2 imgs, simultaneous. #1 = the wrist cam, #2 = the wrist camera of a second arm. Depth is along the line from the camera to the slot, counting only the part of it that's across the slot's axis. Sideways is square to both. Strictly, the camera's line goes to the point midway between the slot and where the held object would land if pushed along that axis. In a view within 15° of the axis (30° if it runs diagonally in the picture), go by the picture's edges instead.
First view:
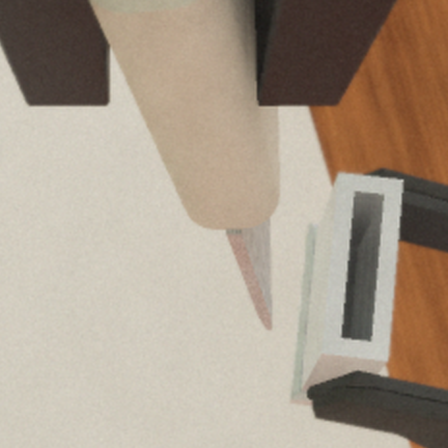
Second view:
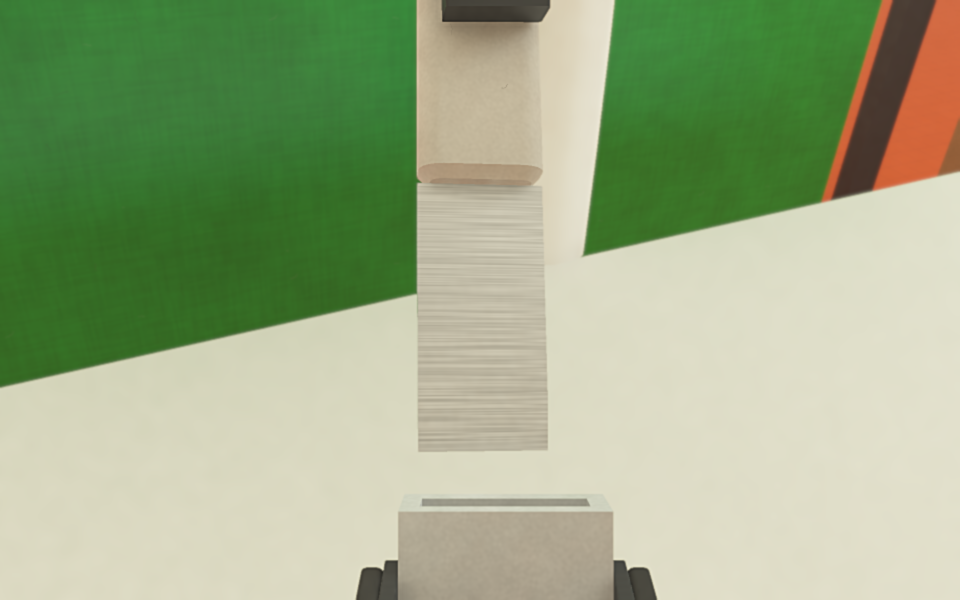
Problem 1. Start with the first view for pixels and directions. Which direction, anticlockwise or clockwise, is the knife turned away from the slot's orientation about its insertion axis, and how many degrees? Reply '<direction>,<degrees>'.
anticlockwise,7
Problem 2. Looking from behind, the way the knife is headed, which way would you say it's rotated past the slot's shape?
Counterclockwise.
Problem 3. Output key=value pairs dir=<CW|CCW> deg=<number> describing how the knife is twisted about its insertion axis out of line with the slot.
dir=CCW deg=7
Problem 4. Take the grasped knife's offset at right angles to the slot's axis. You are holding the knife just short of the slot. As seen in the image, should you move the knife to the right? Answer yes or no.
Yes
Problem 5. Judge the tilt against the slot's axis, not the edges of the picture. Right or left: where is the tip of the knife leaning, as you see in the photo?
right
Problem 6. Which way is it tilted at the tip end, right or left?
right
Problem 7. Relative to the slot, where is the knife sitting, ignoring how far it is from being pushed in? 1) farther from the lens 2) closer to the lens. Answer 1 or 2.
2
